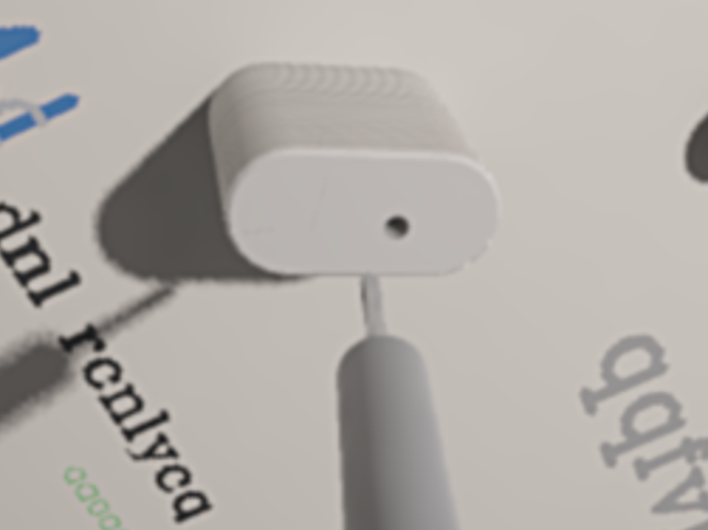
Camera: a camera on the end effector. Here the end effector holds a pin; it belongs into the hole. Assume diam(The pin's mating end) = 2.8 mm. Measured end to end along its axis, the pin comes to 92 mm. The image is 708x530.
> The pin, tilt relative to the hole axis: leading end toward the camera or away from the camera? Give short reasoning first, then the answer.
Leading end at (368, 272)
50 mm back along its center line: (389, 434)
If it were straight, that would be at (445, 482)
The difference has a component of 60.7 px toward the camera
At about 7.34 px/mm, that's 60.7 / 7.34 = 8.3 mm
Its tail end leans asin(8.3 / 50) = 10° that way, so its leading end points away from the camera
Answer: away

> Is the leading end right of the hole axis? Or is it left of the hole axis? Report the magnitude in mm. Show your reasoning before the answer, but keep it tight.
Leading end at (368, 272), hole at (396, 227)
Gap along the axis ≈ 10.7 mm
Pushed straight in, it lands at (356, 239)
Its miss has a component of 41.8 px left
Scale that way ≈ 6.66 px/mm
Offset = 41.8 / 6.66 = 6.3 mm
Answer: left, 6.3 mm

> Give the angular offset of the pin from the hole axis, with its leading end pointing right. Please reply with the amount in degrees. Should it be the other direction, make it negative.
4
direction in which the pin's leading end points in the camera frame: [-0.07, -0.44, 0.90]
